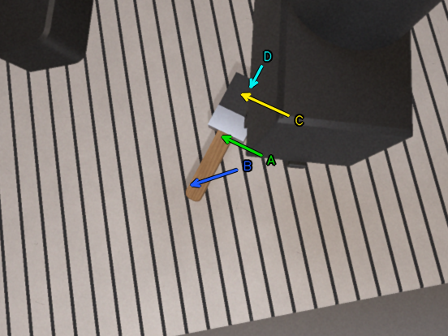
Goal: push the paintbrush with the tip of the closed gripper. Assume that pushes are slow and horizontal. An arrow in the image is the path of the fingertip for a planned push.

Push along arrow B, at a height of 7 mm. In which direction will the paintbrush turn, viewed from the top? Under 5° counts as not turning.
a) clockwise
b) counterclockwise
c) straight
a
